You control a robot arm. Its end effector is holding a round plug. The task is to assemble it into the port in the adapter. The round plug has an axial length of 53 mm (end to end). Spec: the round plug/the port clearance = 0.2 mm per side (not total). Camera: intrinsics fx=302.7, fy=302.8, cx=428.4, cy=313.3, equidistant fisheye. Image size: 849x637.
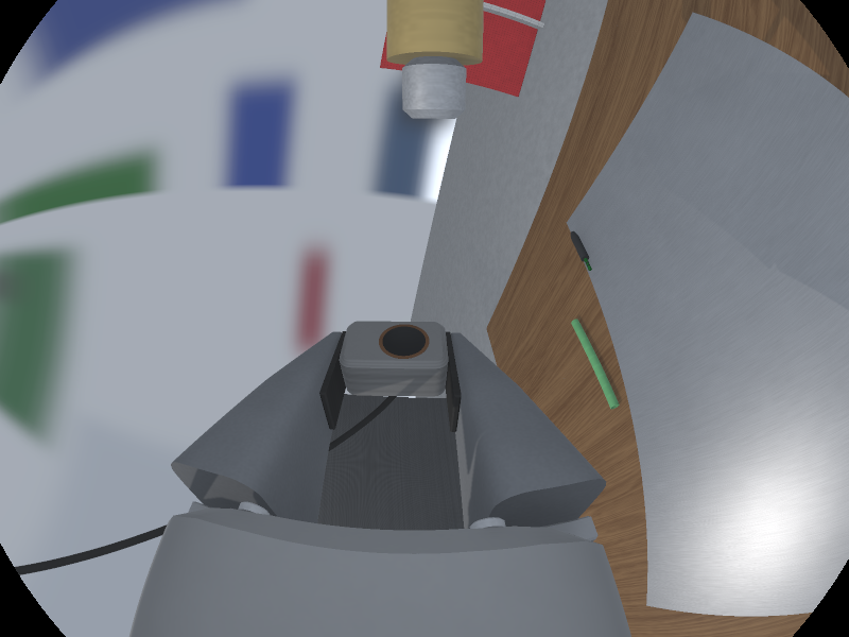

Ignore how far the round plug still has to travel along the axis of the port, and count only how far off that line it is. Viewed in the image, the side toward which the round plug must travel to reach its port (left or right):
Left
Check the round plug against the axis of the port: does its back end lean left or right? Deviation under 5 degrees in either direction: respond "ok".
ok
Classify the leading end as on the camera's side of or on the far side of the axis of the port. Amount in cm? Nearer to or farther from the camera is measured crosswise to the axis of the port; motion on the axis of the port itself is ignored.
0.08 cm to the camera's side
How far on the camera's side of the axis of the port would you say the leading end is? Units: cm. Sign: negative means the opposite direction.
0.08
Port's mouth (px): (404, 340)
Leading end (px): (433, 118)
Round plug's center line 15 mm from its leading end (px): (434, 55)
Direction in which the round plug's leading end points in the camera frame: [-0.01, 0.78, 0.62]
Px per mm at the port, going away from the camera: 2.1
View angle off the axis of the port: 47 degrees
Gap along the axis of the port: 6.67 cm
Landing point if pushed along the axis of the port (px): (425, 342)
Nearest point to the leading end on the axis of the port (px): (401, 117)
